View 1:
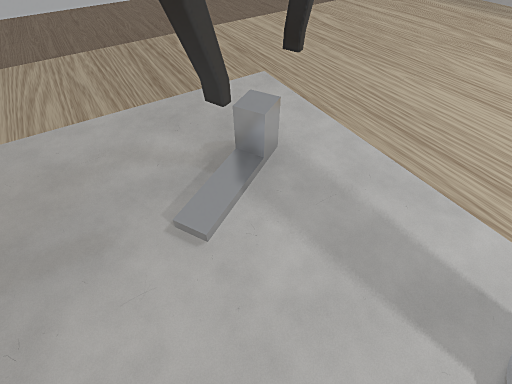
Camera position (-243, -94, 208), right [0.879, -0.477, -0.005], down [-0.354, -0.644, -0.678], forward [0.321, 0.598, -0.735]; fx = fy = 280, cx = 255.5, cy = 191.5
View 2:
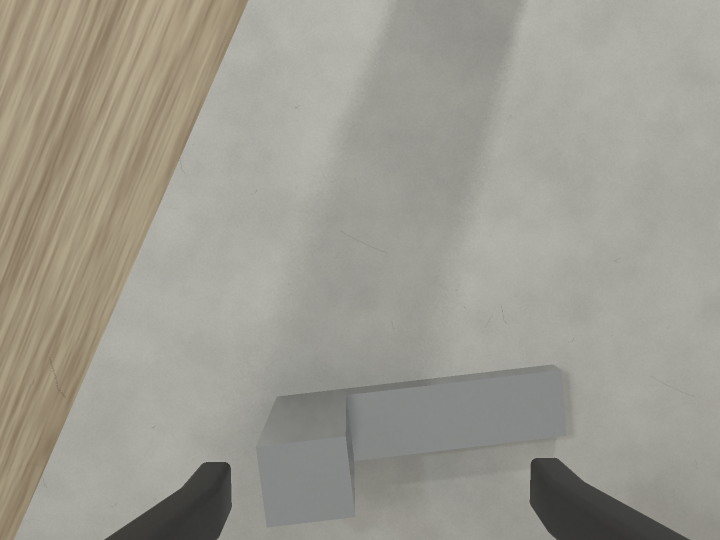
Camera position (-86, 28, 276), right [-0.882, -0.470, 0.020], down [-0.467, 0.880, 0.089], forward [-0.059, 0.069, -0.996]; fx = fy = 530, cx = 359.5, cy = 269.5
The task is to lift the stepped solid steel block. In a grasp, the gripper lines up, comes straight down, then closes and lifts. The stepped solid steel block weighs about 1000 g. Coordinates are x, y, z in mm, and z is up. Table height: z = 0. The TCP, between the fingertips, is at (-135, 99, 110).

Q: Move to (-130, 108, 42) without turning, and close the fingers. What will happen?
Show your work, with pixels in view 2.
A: Open fingertips: (245, 424) and (459, 422)
Their height above the table: 42 mm
Way in: clear.
The fingers overlap it by 22 mm from their tips.
Width at the pads: 37 mm
Once gripped, the pads press on it head-on.
Weight: about 1000 g
Center of mass: (363, 435), 29 mm horizontally from the middle of where it's gripped
The pads can hold that.
Answer: It's held firmly, and lifts cleanly.

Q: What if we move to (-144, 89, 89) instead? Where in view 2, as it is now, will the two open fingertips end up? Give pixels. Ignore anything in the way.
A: (276, 447) and (543, 444)

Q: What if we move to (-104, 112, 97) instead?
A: (141, 460) and (422, 457)

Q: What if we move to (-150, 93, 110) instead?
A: (278, 493) and (575, 489)

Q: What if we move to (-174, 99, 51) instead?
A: (340, 460) and (561, 457)

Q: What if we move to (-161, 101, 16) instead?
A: (315, 420) and (508, 418)

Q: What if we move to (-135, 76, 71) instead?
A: (278, 390) and (524, 388)
